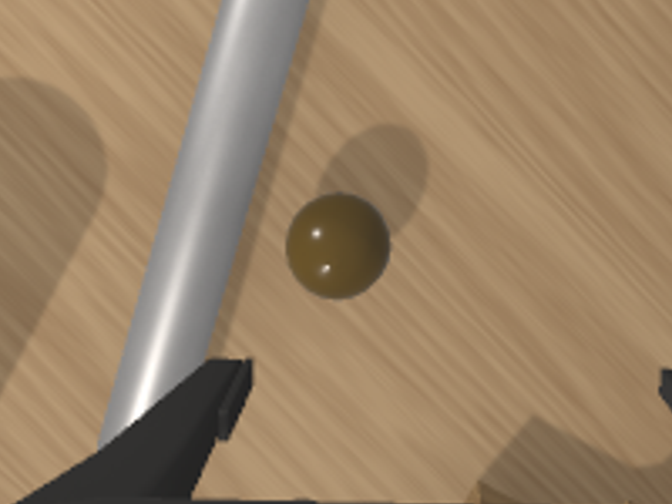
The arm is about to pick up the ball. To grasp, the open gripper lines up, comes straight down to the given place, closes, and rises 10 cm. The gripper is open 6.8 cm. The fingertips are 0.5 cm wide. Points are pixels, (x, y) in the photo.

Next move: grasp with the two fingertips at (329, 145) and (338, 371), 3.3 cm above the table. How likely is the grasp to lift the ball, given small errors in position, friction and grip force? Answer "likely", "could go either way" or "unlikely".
unlikely
